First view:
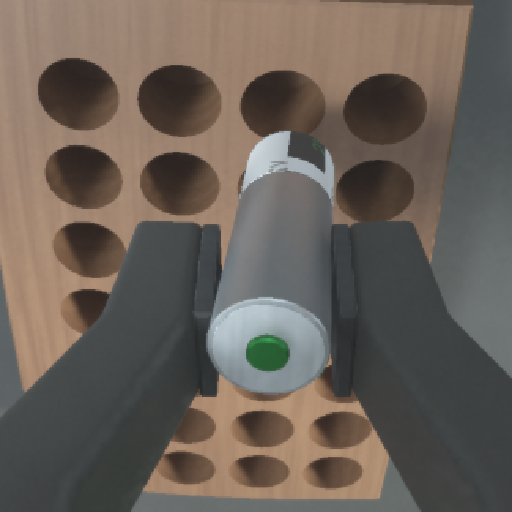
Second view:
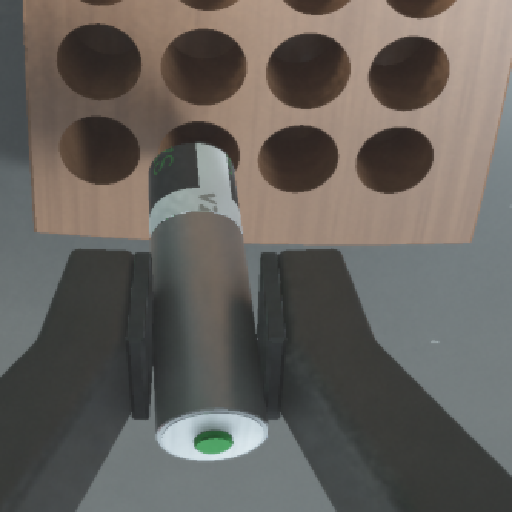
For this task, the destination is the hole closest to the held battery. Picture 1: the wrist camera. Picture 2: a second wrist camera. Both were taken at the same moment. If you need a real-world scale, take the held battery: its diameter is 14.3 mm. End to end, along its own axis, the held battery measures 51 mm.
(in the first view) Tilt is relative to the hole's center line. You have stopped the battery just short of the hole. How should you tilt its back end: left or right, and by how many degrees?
Right, 4°

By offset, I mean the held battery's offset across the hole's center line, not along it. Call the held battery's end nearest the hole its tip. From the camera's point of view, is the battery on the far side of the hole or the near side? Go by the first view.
The far side

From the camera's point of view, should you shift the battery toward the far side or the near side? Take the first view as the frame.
The near side

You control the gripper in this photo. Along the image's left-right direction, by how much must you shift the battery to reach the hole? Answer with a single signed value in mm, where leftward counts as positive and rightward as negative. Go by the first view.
+1.1 mm

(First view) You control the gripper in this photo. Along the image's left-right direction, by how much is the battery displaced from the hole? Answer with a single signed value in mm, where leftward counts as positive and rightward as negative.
-1.1 mm

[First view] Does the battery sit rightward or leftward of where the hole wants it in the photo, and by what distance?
Rightward, 1.1 mm

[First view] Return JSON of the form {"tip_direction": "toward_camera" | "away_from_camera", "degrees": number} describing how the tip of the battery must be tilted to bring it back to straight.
{"tip_direction": "toward_camera", "degrees": 10}
